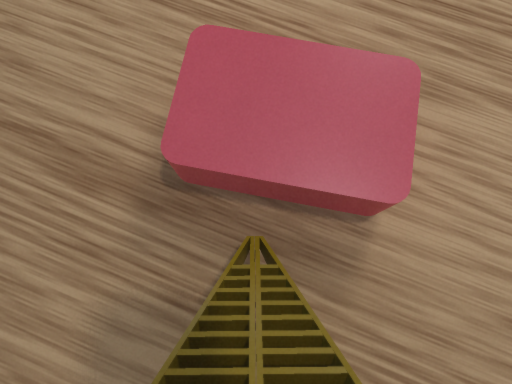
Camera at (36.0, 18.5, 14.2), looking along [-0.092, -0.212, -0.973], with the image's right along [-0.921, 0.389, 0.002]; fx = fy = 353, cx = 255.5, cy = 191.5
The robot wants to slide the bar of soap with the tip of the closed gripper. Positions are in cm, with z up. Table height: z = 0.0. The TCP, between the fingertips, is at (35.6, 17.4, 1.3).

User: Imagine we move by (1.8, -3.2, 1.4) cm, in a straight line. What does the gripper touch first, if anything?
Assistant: Nothing

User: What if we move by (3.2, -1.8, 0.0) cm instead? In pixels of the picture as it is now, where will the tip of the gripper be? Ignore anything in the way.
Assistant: (156, 231)
